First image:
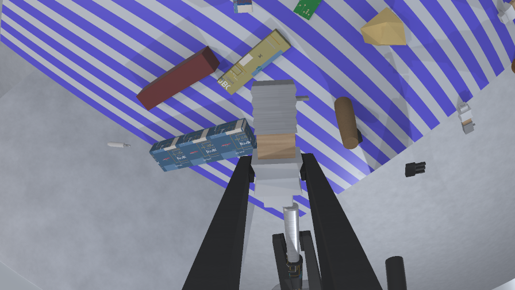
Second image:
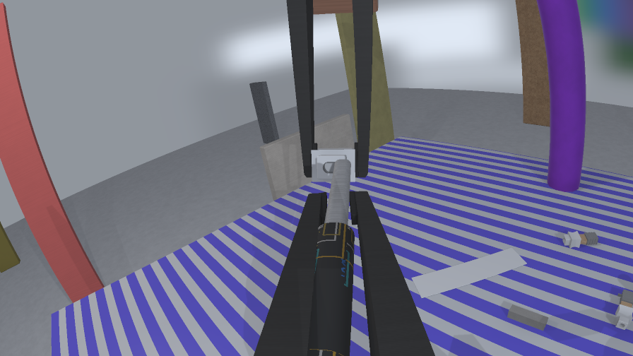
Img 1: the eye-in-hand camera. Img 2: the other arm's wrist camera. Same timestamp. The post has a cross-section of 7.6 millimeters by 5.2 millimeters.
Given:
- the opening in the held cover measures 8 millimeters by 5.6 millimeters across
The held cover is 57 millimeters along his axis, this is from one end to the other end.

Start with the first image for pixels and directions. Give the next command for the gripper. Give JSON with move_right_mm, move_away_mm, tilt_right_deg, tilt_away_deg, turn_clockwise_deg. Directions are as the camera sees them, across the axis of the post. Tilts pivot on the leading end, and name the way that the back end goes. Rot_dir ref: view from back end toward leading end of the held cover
{"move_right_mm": 5.7, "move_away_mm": -2.6, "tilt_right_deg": -3, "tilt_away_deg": -16, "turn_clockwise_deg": 0}
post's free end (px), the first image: (290, 206)
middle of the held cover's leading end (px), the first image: (278, 200)
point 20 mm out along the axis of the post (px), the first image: (288, 178)
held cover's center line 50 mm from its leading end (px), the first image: (273, 99)
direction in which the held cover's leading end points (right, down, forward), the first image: [0.07, 0.91, 0.40]
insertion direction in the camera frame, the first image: [0.13, 0.76, 0.64]
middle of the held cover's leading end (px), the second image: (331, 167)
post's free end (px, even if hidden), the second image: (342, 164)
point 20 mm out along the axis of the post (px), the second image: (344, 149)
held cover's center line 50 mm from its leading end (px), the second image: (341, 159)
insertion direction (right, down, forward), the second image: [-0.11, 0.40, -0.91]
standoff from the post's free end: 1.9 mm
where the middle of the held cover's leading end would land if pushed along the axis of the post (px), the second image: (330, 169)
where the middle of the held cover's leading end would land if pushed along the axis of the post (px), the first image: (278, 202)
